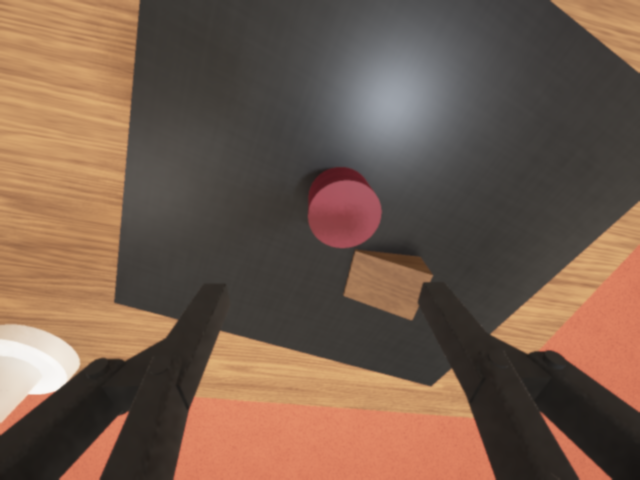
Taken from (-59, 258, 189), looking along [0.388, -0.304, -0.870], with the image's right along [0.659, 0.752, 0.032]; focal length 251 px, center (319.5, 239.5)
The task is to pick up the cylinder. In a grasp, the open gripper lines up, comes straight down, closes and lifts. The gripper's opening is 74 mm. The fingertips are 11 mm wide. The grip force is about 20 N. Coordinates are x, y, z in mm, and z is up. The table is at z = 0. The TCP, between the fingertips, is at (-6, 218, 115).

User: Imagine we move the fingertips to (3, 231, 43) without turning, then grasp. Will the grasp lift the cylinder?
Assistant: No.
